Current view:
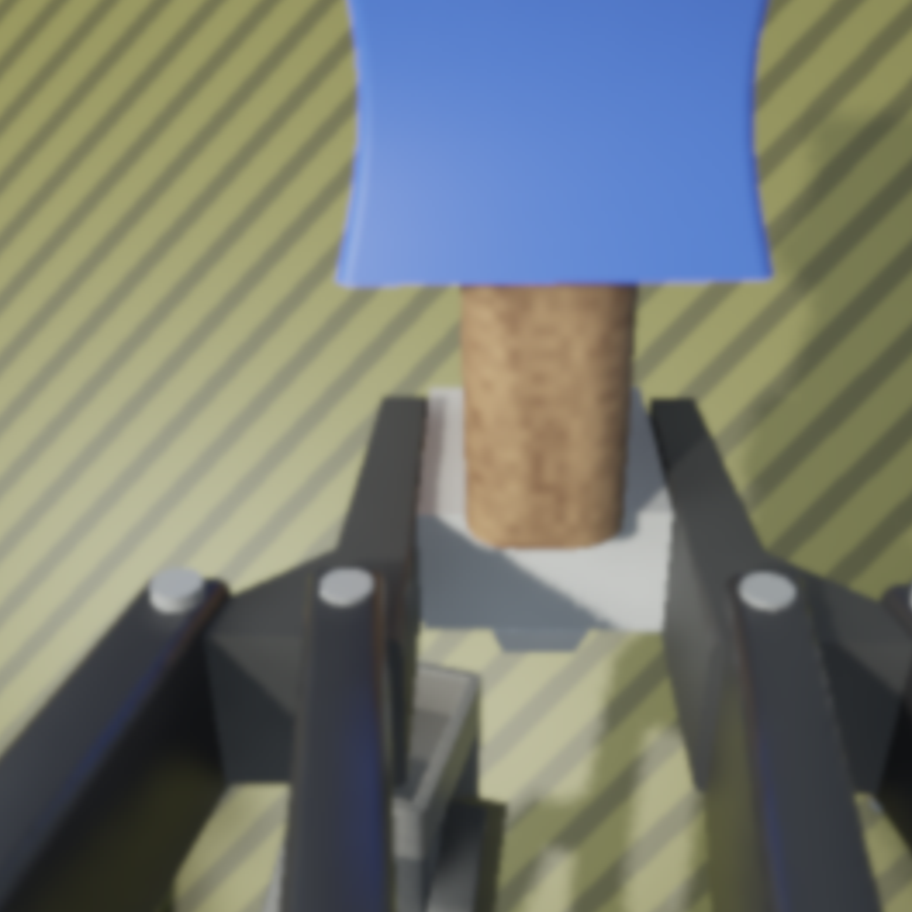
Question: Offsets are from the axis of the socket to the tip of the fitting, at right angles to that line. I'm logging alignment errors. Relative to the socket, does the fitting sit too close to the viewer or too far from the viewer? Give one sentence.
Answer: It sits too close to the viewer.

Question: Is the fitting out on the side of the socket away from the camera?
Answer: No

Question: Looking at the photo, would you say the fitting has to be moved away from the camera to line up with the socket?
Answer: Yes

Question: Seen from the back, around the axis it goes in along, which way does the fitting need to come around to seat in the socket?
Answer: Clockwise

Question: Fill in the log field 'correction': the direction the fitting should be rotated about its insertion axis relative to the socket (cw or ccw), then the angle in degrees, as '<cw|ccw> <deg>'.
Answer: cw 15

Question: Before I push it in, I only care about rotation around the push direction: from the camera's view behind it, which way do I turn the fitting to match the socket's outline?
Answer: Clockwise

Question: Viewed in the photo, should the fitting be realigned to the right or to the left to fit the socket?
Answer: Left
